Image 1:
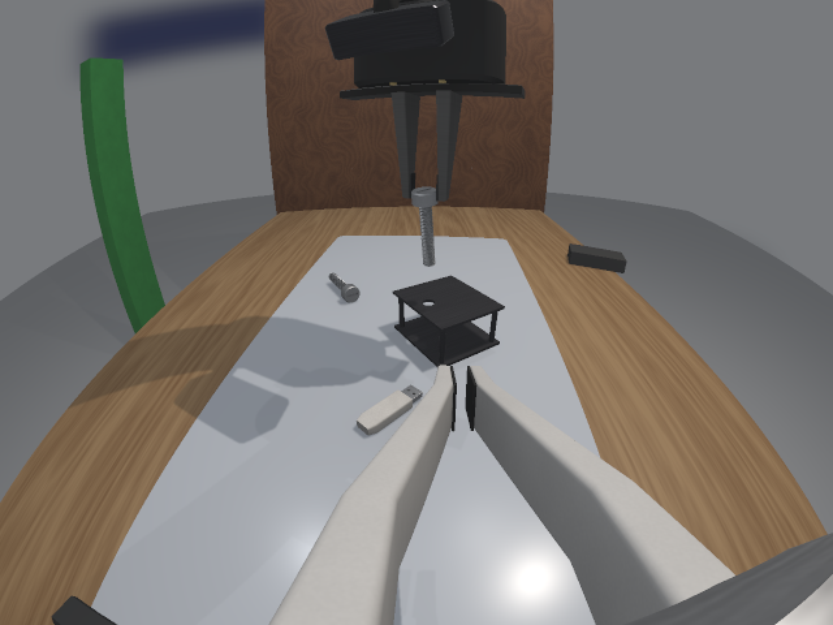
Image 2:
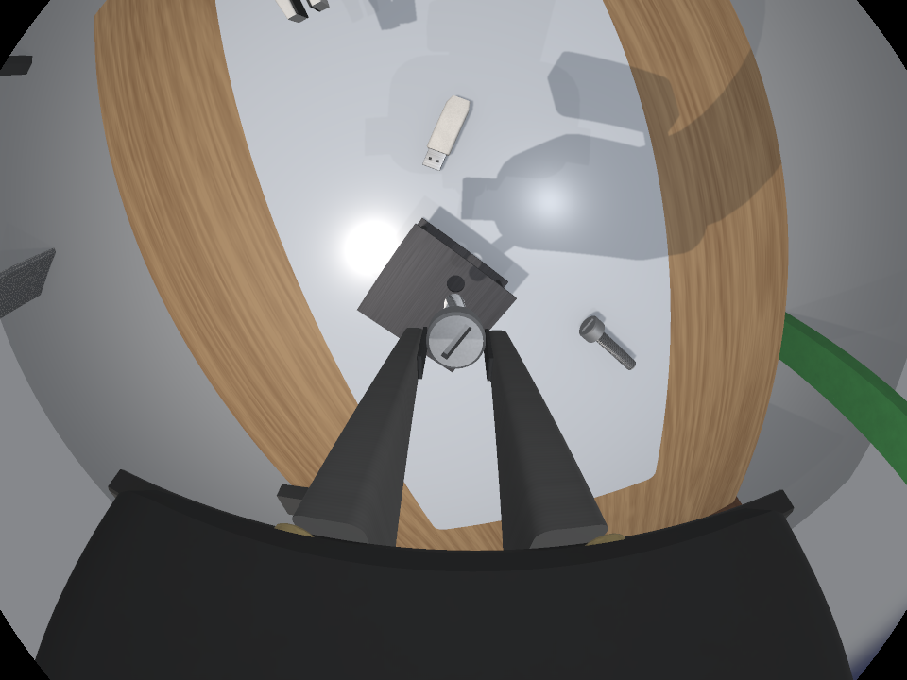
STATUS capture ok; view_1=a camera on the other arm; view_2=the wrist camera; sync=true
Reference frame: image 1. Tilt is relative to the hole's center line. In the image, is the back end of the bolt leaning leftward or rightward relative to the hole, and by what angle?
Leftward, 4°

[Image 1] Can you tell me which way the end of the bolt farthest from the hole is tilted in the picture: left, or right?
Left

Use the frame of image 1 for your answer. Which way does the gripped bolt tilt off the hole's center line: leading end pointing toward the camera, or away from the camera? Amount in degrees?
away, 7°

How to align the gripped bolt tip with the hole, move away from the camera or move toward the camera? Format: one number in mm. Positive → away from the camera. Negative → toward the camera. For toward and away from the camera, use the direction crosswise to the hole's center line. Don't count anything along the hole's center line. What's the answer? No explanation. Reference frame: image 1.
0.7
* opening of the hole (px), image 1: (428, 302)
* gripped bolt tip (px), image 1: (429, 263)
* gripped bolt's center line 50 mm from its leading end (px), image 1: (425, 204)
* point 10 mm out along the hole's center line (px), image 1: (428, 291)
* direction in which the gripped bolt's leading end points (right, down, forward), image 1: [0.08, 0.80, 0.60]
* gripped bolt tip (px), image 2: (454, 303)
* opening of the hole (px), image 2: (455, 283)
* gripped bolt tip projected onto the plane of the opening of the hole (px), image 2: (455, 283)
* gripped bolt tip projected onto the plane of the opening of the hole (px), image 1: (428, 302)
